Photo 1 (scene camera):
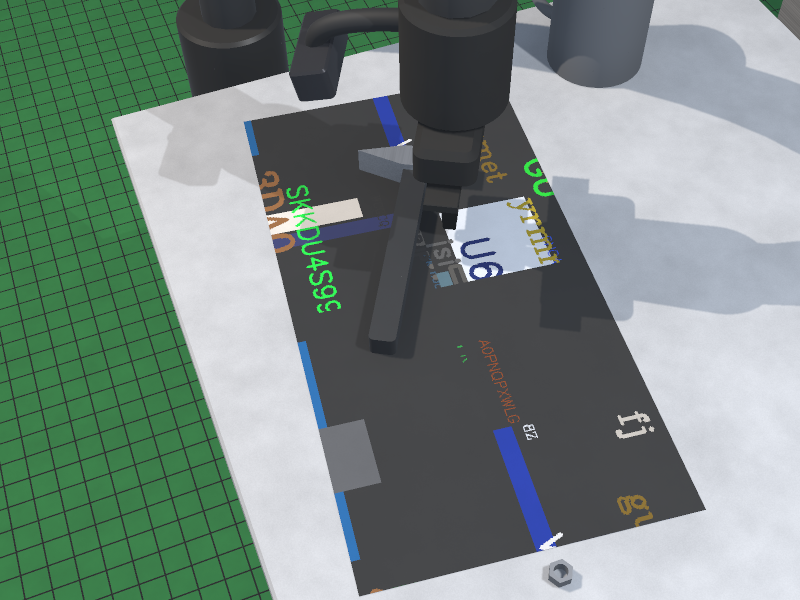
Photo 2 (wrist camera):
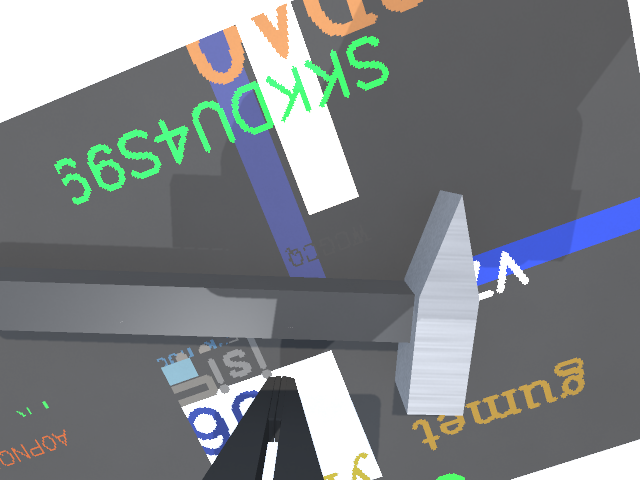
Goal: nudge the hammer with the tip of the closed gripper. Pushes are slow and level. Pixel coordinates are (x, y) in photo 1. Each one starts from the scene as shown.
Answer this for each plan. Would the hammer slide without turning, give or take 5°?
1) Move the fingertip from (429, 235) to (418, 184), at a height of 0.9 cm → No
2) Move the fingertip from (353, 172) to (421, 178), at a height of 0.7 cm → Yes
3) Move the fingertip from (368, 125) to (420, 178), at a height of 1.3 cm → No
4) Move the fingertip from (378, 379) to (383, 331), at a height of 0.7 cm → Yes
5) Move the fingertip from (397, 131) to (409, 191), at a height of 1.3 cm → No
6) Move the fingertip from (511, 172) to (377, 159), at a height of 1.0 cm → No
